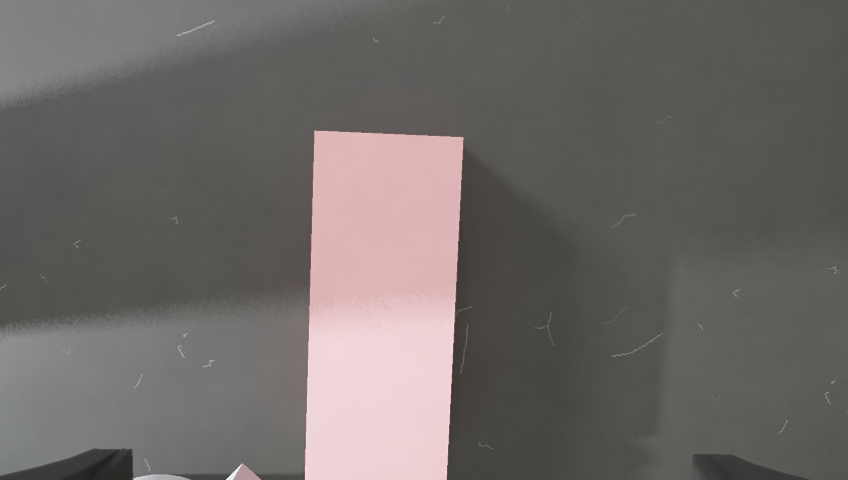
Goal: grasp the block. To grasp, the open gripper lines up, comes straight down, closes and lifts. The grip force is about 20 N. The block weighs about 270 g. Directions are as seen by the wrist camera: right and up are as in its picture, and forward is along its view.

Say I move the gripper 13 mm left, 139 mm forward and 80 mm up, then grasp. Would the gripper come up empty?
No

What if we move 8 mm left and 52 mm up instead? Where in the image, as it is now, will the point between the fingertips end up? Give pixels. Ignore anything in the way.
[371, 194]

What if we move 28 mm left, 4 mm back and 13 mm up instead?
[264, 404]

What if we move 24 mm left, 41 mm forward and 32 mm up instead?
[318, 285]
